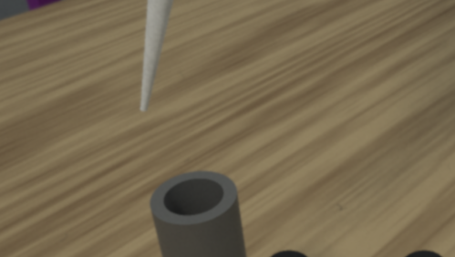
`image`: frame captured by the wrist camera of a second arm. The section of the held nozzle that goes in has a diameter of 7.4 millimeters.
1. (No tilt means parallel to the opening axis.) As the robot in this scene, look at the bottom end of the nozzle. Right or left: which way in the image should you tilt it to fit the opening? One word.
right
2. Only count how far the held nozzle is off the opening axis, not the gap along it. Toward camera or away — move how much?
2.3 mm away from the camera.
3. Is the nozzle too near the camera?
Yes
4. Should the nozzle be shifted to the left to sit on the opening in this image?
No
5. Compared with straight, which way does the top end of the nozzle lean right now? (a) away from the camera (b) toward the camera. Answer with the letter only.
b
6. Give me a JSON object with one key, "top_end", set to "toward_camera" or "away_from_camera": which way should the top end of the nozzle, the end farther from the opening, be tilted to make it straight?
{"top_end": "away_from_camera"}
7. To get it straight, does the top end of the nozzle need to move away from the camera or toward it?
Away
